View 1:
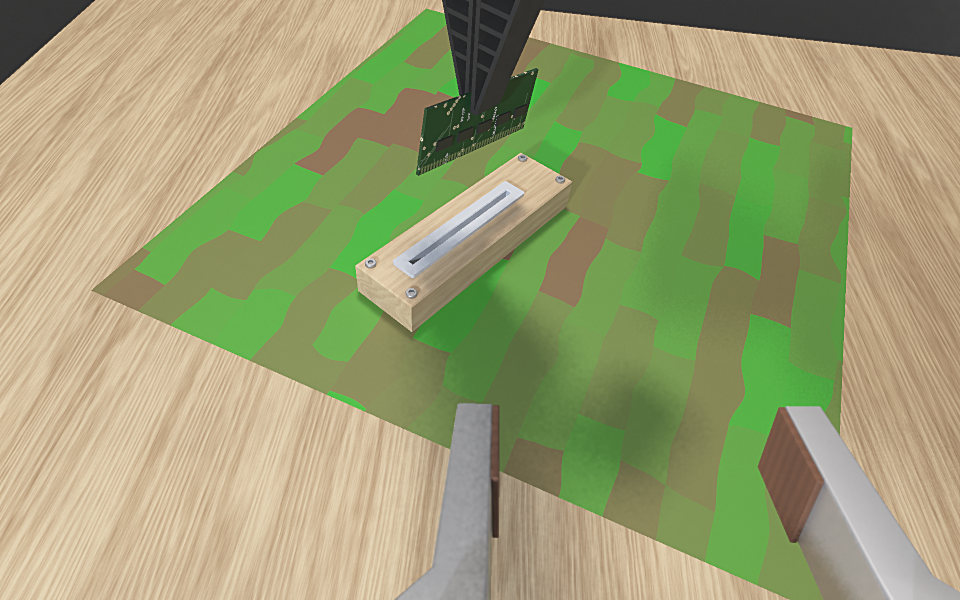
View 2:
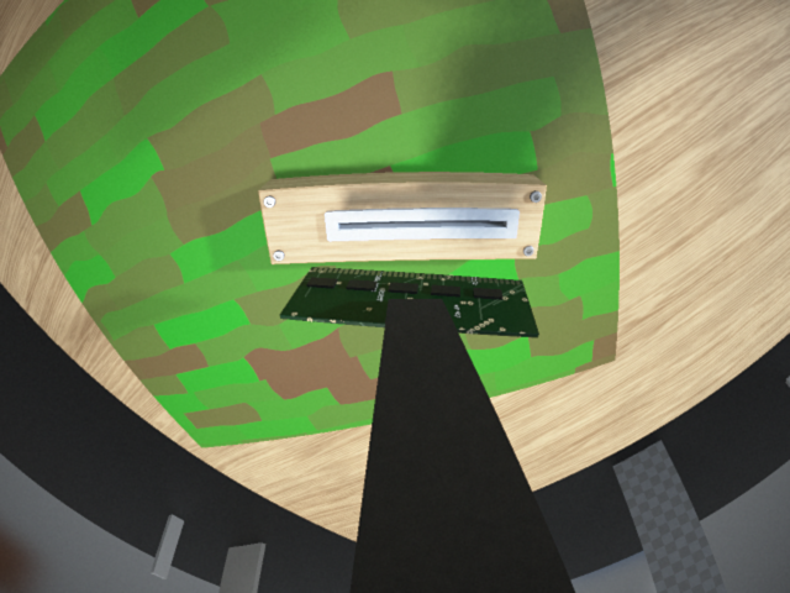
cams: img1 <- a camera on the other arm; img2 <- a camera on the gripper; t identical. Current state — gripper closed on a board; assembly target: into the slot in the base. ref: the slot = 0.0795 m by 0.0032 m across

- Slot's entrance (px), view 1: (462, 224)
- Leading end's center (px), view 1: (473, 149)
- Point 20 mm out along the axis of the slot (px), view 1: (465, 195)
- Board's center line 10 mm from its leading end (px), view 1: (477, 131)
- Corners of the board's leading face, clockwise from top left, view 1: (418, 173), (518, 128), (521, 129), (421, 175)
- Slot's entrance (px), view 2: (423, 224)
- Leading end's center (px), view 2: (415, 274)
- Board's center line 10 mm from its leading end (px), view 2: (412, 288)
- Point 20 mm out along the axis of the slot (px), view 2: (426, 242)
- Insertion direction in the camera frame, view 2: [0.00, -0.54, 0.84]
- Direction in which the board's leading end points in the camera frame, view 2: [0.13, -0.51, 0.85]
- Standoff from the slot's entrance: 44 mm
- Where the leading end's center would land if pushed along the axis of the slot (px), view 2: (410, 227)
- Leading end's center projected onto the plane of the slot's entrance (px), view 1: (468, 217)
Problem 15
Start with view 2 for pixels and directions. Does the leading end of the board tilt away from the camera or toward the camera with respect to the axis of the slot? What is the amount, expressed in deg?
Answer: Away, 3 deg
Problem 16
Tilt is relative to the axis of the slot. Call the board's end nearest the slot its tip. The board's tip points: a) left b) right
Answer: b
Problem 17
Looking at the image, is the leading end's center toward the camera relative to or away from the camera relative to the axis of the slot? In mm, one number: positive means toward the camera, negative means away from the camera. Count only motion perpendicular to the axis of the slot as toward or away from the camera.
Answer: -1
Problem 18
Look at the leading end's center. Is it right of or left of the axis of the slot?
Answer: Left
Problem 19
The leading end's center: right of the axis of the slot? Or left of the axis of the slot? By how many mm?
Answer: Left, 6 mm
